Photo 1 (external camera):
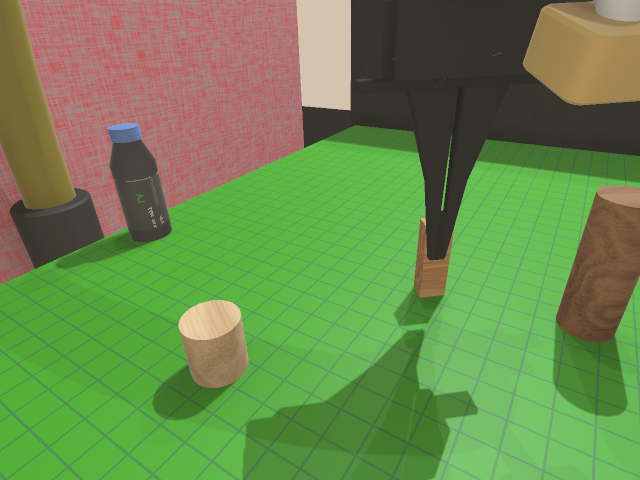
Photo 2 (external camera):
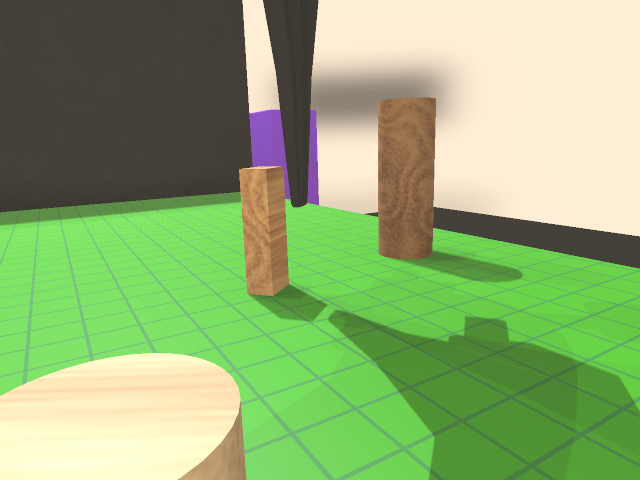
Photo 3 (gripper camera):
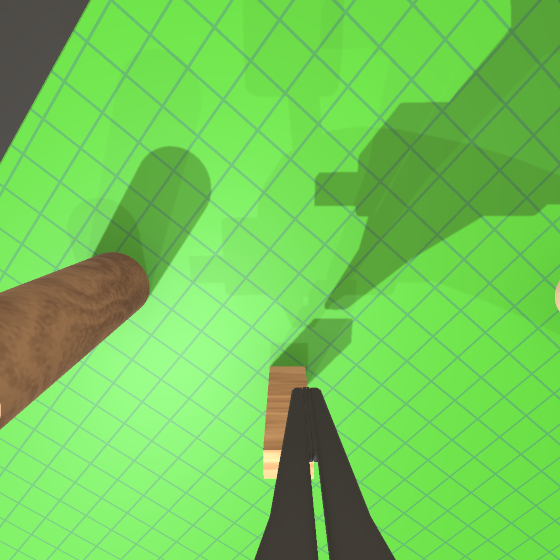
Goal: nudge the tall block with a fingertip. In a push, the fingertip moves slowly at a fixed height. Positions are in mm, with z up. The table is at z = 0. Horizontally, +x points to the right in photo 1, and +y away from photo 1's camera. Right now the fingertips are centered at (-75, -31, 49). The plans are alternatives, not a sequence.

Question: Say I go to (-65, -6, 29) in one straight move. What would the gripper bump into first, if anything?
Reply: The tall block

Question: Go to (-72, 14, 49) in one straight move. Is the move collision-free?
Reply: No.

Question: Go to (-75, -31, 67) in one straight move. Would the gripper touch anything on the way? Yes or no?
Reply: No
